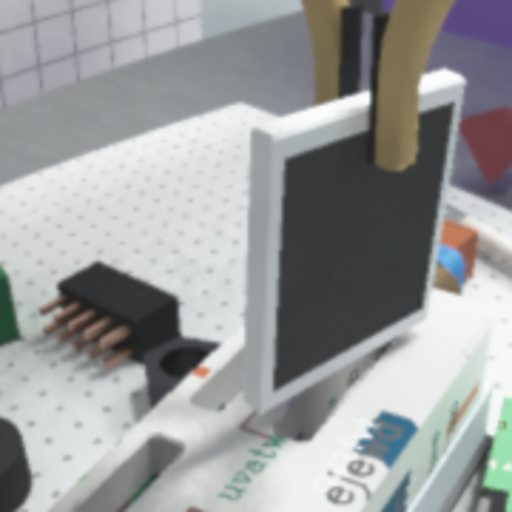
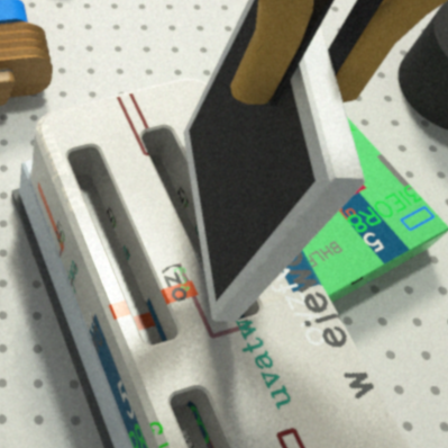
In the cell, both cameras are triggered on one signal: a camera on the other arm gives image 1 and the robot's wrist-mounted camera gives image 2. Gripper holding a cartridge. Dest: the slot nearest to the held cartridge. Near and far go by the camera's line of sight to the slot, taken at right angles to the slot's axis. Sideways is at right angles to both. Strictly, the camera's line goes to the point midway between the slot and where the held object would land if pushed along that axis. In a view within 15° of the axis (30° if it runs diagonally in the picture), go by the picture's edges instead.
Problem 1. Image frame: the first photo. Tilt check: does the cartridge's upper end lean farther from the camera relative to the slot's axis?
no
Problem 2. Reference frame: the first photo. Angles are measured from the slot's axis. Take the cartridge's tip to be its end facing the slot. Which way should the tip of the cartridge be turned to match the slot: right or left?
Right
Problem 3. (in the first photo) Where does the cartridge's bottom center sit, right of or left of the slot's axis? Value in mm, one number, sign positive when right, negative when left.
-1.8
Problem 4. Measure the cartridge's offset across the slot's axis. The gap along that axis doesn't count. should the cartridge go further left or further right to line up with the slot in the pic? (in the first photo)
further right
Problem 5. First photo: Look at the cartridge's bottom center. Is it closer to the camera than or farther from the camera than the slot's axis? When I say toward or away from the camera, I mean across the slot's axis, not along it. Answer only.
closer
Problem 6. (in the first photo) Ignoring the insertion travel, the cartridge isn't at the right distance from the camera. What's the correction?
Move it farther from the camera.
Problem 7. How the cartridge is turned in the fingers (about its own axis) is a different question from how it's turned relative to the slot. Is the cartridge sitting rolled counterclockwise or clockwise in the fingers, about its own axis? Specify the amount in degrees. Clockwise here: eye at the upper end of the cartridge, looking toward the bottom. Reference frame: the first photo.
0°
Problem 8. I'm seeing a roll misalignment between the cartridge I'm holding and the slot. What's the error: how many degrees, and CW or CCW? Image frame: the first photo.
17° CW
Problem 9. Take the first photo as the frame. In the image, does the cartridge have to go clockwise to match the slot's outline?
No.
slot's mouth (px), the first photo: x=349, y=366
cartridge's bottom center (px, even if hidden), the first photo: x=341, y=358
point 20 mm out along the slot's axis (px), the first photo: x=351, y=294
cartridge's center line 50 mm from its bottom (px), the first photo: x=361, y=162
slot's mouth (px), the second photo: x=197, y=216
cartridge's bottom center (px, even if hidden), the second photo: x=207, y=220
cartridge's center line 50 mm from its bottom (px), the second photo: x=284, y=101
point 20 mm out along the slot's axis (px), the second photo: x=217, y=177
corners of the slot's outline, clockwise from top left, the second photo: x=139, y=132, x=169, y=124, x=263, y=311, x=229, y=321
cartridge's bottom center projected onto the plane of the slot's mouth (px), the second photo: x=203, y=229
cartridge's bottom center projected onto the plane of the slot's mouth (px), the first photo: x=340, y=374
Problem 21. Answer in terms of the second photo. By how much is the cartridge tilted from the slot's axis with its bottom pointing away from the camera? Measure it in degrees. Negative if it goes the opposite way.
-3
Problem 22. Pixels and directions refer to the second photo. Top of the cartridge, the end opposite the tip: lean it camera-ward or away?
Camera-ward
